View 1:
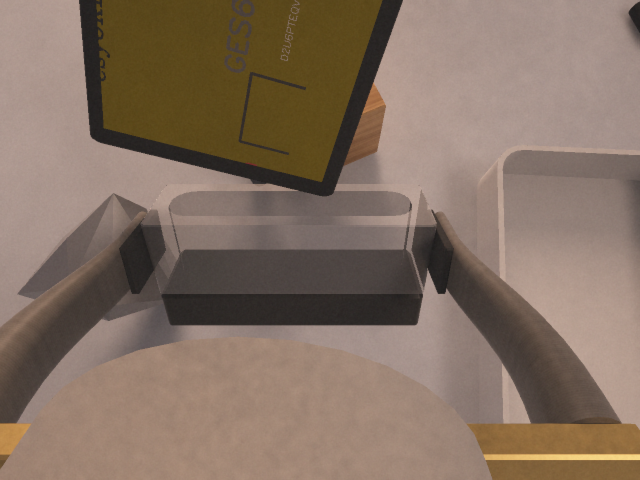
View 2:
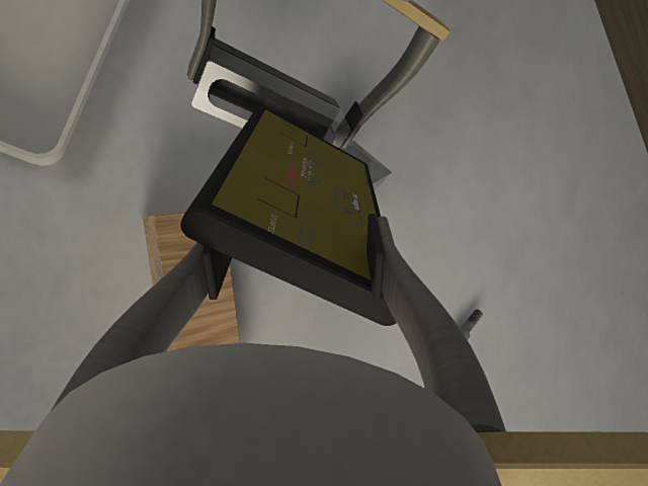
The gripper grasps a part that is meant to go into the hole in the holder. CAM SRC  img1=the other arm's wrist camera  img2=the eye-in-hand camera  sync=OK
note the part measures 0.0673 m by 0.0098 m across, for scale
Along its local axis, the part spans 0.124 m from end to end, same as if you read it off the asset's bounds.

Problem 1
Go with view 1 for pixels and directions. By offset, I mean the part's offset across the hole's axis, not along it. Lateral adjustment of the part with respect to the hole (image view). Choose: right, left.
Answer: Right

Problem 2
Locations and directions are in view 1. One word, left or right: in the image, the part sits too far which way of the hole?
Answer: left

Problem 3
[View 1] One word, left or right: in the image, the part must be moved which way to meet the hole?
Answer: right

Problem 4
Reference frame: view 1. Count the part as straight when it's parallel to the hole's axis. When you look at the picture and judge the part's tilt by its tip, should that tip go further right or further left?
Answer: The tip should go further right.

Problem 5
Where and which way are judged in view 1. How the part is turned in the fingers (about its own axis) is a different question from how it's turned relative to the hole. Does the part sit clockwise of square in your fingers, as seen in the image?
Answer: Yes

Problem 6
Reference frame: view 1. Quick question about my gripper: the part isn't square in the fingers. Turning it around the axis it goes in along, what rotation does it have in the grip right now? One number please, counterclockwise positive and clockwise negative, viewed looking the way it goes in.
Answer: -29°

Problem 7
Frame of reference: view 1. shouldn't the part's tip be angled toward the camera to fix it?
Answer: yes

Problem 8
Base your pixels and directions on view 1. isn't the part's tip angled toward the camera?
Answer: no
